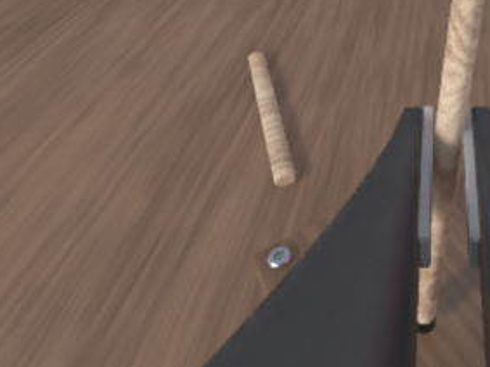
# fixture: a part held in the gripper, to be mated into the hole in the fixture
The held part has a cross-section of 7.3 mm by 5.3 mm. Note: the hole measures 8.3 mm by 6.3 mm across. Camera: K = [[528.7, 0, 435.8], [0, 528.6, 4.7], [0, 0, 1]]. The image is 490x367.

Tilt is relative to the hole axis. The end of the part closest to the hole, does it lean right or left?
It leans left.

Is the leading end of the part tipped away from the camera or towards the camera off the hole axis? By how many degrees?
Towards, 4°

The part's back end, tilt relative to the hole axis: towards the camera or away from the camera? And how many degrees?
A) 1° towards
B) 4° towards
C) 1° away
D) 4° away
D

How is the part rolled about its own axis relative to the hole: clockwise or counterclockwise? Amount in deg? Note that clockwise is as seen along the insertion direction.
Clockwise, 34°

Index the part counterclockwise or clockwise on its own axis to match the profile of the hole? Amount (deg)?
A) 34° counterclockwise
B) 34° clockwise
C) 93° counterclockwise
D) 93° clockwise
A

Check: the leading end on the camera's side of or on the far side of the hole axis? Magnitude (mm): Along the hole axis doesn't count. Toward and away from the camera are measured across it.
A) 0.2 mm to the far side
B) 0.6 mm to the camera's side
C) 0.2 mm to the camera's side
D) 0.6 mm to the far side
B
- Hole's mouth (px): (421, 315)
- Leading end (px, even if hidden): (423, 310)
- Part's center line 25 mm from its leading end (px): (435, 227)
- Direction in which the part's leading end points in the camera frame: [-0.11, 0.91, 0.40]
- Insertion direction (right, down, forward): [0.02, 0.88, 0.47]
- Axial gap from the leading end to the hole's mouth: 3.0 mm
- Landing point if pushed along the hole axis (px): (424, 318)
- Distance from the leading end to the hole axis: 0.9 mm
